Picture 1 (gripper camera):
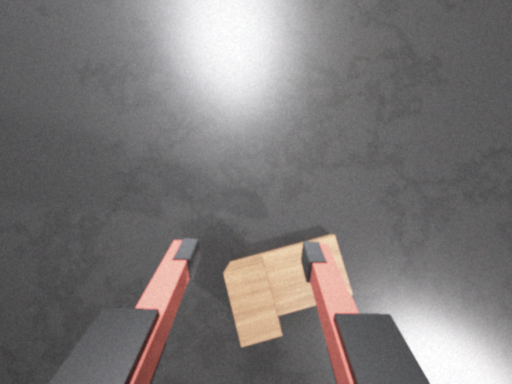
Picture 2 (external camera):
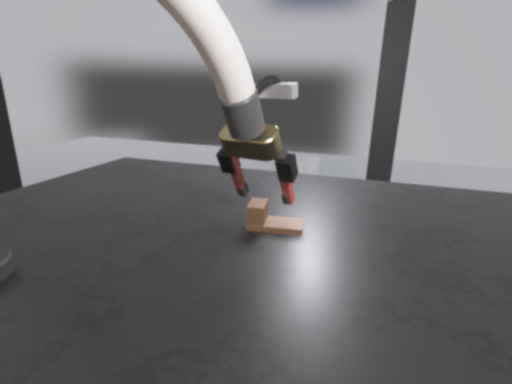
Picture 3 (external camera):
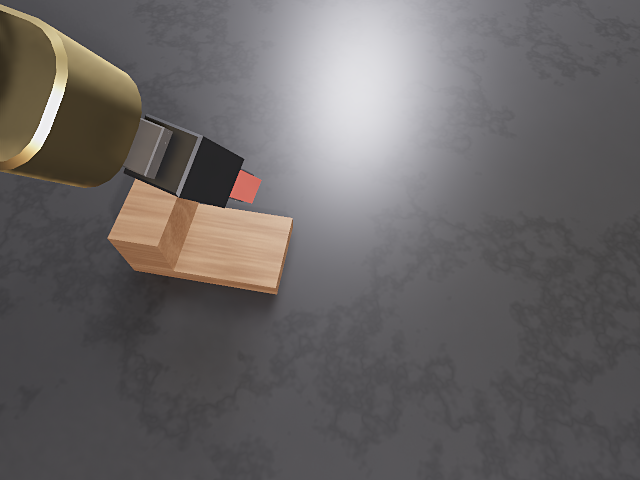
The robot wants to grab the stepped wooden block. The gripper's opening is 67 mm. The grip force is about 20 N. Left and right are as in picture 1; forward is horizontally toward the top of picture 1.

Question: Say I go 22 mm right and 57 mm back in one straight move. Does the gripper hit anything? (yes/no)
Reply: no
